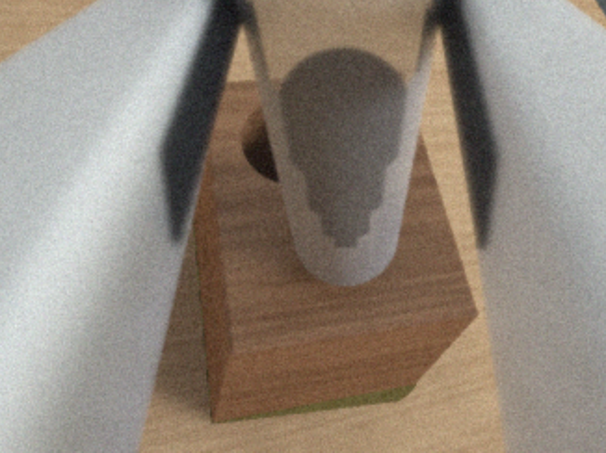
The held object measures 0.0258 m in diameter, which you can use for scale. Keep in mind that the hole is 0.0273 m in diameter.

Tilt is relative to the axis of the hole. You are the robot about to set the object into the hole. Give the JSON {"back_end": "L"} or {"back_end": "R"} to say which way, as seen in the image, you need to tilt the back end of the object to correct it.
{"back_end": "R"}
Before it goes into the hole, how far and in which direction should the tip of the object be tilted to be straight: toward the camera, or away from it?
12.2° toward the camera
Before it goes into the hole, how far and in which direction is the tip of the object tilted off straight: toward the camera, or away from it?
12.2° away from the camera
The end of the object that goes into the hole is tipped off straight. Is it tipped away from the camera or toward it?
away
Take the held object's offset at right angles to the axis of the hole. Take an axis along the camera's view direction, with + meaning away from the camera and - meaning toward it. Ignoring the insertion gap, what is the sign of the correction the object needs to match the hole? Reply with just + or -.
+
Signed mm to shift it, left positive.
21 mm
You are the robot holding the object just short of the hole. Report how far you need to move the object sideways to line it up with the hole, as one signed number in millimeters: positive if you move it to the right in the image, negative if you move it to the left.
-21 mm
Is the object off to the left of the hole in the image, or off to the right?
It's off to the right.
